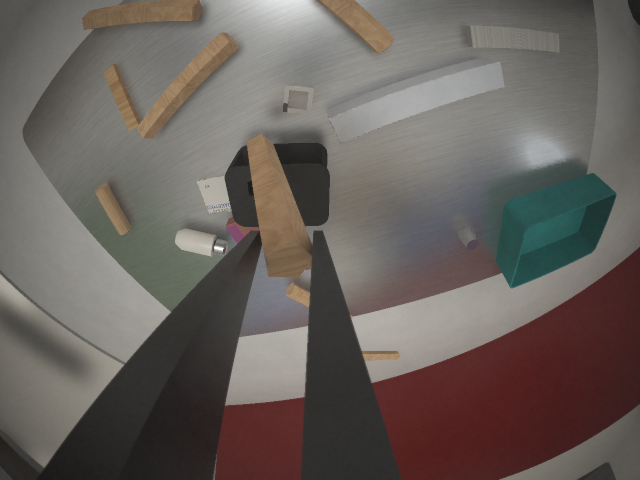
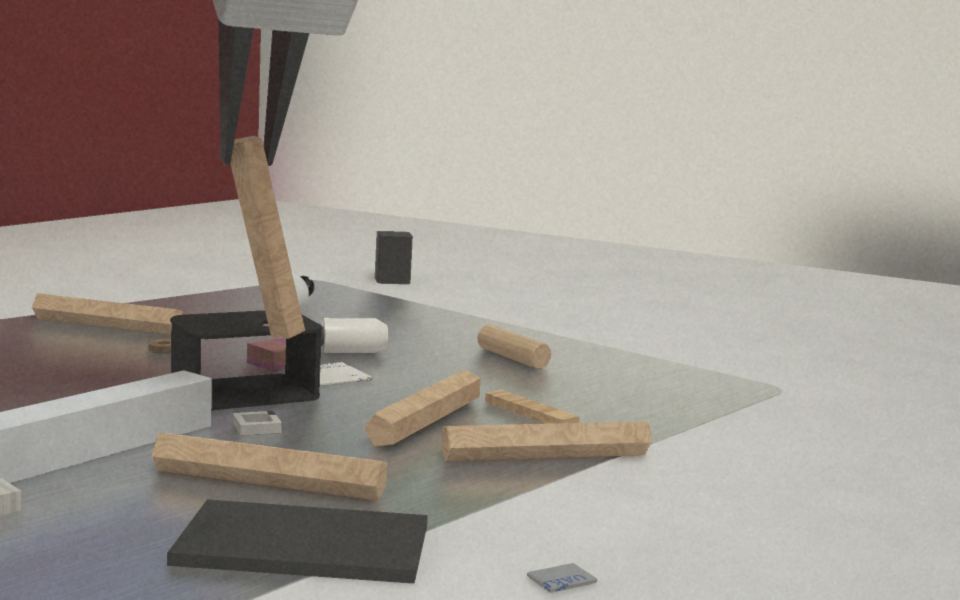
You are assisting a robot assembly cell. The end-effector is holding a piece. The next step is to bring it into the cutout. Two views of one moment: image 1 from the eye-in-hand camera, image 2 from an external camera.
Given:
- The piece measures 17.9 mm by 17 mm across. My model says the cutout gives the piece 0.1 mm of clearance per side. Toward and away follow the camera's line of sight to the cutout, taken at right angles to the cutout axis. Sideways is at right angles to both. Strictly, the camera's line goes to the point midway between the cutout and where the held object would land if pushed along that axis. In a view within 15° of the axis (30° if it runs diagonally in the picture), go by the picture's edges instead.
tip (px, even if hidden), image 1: [259, 146]
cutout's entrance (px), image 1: [258, 188]
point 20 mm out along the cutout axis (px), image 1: [253, 204]
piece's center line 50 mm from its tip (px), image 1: [267, 182]
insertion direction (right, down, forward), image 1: [-0.02, -0.66, 0.75]
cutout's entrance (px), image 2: [274, 323]
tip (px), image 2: [288, 333]
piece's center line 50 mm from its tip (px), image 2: [267, 243]
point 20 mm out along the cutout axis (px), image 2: [275, 288]
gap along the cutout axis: 2.3 mm
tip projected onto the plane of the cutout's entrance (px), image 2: [288, 337]
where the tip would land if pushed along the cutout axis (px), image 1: [259, 145]
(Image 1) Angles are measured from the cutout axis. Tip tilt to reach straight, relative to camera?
6.5° toward the camera.
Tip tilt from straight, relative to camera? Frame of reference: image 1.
6.5° away from the camera.
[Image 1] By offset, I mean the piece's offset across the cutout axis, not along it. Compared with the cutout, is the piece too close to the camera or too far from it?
Too close
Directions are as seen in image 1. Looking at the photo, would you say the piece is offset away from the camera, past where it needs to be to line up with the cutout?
No
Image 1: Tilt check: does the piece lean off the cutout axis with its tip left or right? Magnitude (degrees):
left, 13.4°
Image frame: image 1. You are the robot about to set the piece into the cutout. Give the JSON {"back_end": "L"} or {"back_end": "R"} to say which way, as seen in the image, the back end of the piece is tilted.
{"back_end": "R"}
